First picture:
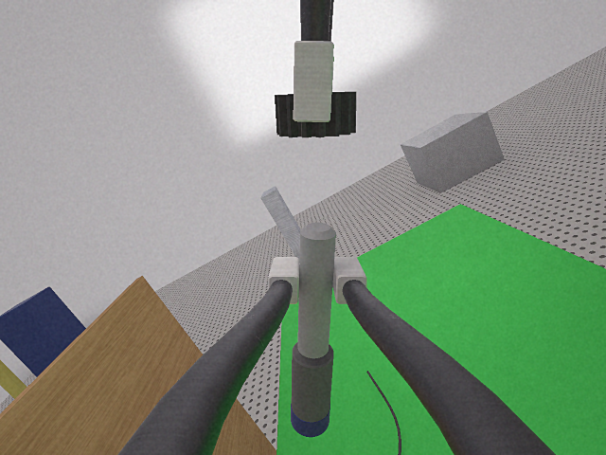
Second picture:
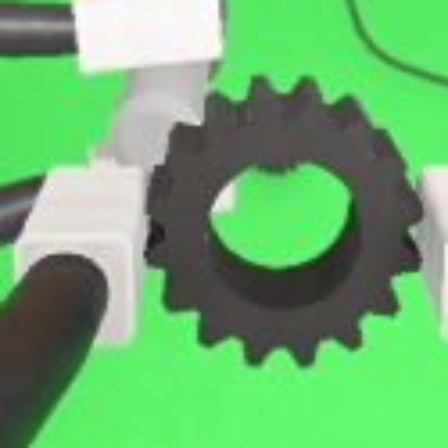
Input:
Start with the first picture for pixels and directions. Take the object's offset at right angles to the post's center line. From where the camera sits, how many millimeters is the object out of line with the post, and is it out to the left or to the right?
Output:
2.0 mm, to the left
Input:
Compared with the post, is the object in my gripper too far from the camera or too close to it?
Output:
It's too far from the camera.
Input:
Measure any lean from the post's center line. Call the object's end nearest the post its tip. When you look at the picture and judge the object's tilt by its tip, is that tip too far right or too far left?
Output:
The tip is too far right.
